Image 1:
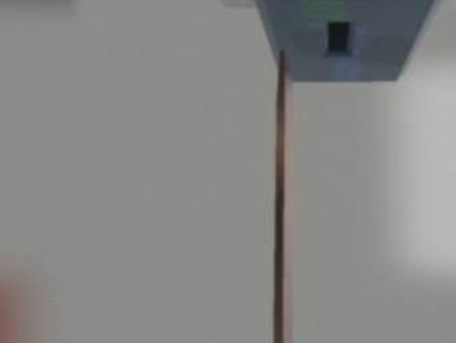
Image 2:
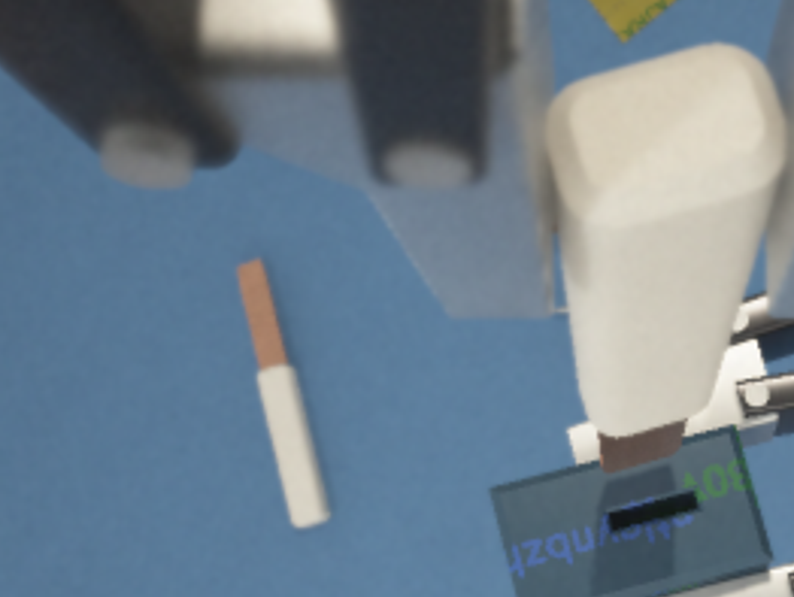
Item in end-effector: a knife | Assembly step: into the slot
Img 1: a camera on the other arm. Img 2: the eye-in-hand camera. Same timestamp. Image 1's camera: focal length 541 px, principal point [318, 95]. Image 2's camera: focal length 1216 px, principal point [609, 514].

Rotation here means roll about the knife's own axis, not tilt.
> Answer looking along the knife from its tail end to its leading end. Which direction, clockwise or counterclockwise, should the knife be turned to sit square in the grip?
clockwise

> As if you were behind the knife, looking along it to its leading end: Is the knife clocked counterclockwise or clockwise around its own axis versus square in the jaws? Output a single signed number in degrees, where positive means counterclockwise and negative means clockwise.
16

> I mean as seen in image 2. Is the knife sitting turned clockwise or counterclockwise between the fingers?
counterclockwise

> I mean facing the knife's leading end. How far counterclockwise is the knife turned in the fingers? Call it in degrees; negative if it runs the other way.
-16
